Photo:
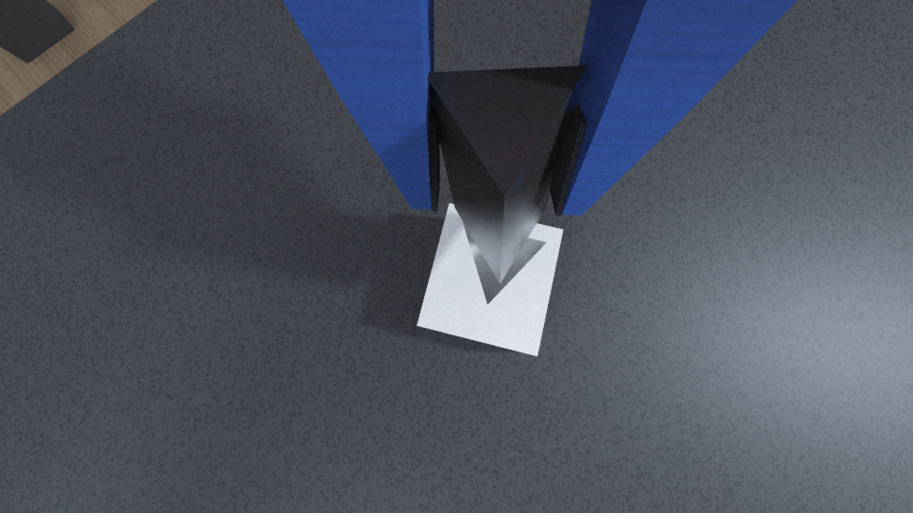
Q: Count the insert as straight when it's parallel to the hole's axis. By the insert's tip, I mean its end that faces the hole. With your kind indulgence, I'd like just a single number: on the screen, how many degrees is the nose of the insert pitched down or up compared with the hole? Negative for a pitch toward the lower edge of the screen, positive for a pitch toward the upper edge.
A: -7°

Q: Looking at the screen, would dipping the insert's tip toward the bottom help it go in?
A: No

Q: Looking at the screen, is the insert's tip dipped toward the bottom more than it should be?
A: Yes

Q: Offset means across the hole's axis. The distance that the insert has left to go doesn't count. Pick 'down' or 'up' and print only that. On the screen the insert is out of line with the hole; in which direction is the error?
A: up

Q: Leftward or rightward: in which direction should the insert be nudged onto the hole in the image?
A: Rightward

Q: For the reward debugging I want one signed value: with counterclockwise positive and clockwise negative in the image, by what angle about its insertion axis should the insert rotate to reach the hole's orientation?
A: -12°

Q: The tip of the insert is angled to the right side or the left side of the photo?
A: It is angled to the right side.

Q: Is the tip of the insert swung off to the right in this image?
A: Yes.
